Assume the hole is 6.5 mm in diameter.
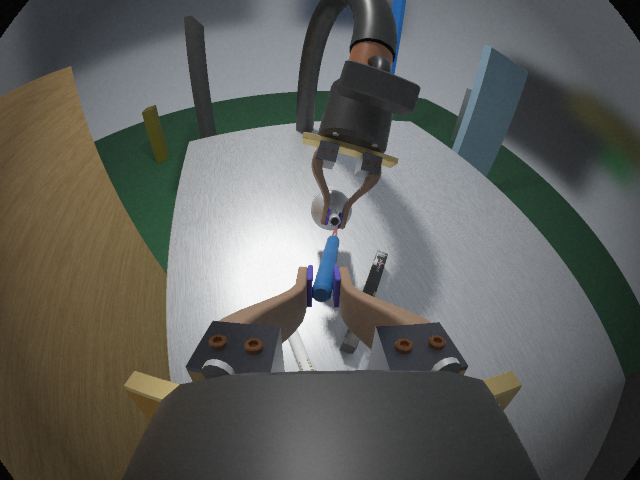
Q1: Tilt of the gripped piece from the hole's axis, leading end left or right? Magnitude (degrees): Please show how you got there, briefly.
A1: Leading end at [336, 225]
50 mm back along its center line: [331, 247]
If it were straight, that would be at [342, 244]
The difference has a component of 10.9 px left
At about 1.62 px/mm, that's 10.9 / 1.62 = 6.7 mm
Its rear end leans asin(6.7 / 50) = 8° that way, so its leading end points right
=> 8 deg right

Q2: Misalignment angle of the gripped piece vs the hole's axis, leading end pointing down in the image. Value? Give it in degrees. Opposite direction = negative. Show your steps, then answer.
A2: Leading end at [336, 225]
50 mm back along its center line: [331, 247]
If it were straight, that would be at [342, 244]
The difference has a component of 3.3 px down in the image
At about 1.55 px/mm, that's 3.3 / 1.55 = 2.1 mm
Its rear end leans asin(2.1 / 50) = 2° that way, so its leading end points up in the image
=> -2
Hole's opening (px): [334, 221]
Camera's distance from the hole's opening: 19.7 cm
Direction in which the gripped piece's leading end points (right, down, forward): [0.13, -0.36, 0.92]
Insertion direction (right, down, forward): [0.00, -0.33, 0.95]

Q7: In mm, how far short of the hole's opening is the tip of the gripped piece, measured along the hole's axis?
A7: Can't tell exactly from nearly end-on: probably 0 to 11 mm. A side view would help.
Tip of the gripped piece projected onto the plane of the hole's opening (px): [336, 224]
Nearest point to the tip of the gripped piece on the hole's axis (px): [335, 222]
